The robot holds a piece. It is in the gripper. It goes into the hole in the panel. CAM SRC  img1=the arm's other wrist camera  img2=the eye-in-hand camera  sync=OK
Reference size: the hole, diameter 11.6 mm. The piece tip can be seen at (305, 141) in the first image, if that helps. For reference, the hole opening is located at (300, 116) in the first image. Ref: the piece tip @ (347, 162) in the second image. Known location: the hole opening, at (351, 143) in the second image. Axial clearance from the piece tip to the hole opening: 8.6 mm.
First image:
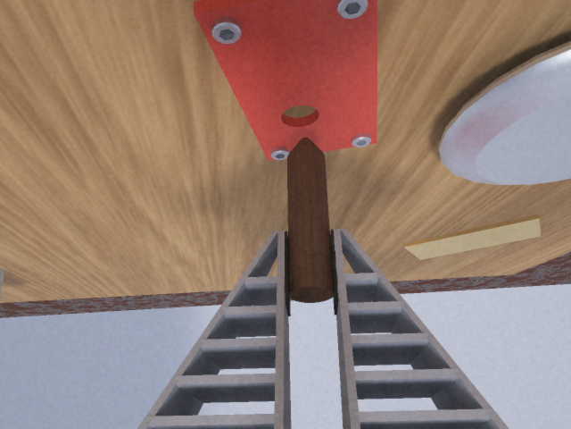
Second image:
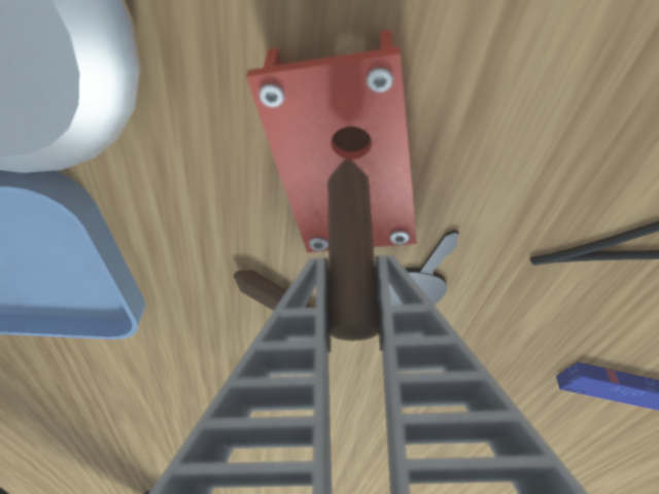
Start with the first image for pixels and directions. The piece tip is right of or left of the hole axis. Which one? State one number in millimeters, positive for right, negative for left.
0.8

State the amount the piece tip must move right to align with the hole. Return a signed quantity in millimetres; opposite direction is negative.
-0.8

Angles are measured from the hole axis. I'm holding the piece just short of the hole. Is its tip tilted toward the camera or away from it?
Away from the camera.

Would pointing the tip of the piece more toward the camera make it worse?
No

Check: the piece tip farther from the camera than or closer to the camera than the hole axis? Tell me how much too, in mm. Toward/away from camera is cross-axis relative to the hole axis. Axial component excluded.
Farther, 0.1 mm

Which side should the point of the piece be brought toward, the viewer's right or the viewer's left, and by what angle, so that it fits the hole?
The viewer's left, 3°
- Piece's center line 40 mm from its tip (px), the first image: (310, 263)
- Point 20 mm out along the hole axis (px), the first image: (306, 175)
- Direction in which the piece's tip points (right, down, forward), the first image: [-0.01, -0.86, 0.50]
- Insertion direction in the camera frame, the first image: [-0.08, -0.94, 0.34]
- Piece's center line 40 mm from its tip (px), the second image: (353, 297)
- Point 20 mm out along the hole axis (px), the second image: (349, 191)
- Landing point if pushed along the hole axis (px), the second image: (348, 143)
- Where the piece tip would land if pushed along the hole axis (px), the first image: (302, 116)

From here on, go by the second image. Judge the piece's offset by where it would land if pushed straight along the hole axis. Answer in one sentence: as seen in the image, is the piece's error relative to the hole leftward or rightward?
Its error is leftward.

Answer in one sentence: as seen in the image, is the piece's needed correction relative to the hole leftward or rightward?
Its needed correction is rightward.

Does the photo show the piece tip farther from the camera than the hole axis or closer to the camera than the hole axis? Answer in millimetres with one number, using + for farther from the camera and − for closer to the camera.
0.0

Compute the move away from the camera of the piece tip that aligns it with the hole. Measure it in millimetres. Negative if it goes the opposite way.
0.0
